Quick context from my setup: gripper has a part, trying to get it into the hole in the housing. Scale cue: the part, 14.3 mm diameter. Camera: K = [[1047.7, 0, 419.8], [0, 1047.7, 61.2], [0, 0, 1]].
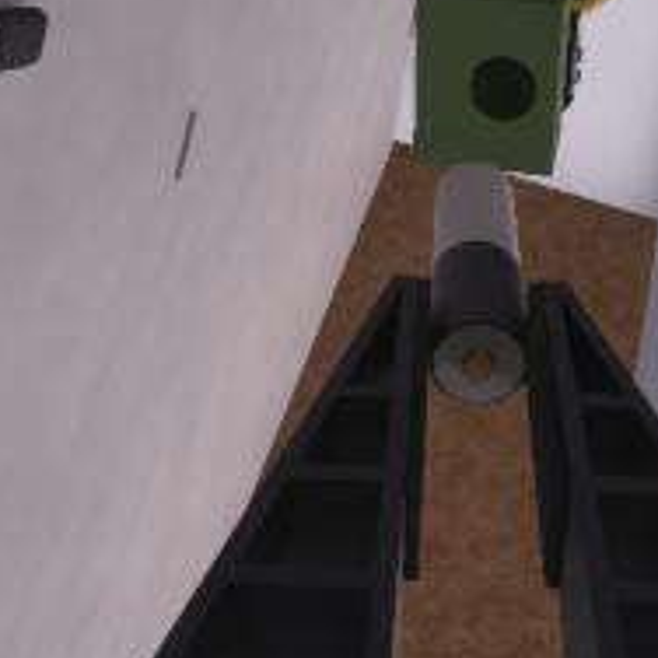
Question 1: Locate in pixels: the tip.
(474, 195)
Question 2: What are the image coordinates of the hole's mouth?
(502, 89)
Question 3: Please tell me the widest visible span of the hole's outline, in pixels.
69 px
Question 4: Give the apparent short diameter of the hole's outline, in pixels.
63 px
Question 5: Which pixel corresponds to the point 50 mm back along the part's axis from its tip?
(478, 364)
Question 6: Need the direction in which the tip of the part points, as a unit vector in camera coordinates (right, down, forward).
[0.03, -0.35, 0.94]
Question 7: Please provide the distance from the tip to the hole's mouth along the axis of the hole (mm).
37 mm
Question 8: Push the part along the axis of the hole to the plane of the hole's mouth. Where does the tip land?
(500, 118)
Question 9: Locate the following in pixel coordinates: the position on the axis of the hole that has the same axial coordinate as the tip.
(476, 162)
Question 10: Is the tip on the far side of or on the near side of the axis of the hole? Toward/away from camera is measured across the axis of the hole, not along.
far side
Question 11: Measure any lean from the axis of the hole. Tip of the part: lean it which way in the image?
Right
